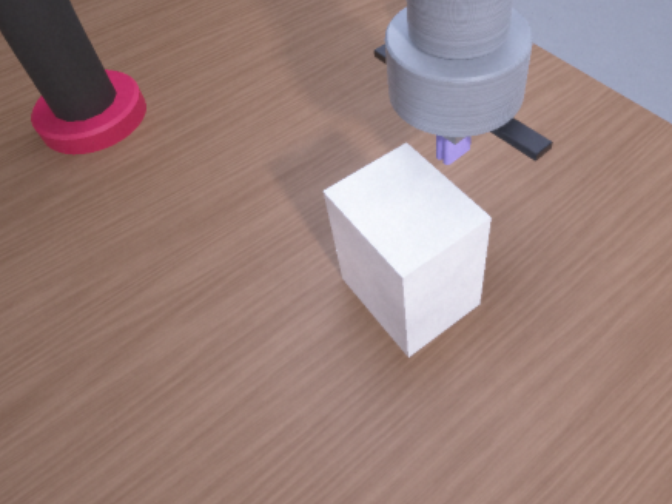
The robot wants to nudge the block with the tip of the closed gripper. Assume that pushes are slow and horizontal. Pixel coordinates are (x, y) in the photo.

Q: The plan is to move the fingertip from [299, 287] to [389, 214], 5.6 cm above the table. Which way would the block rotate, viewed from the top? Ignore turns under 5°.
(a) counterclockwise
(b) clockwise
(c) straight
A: b
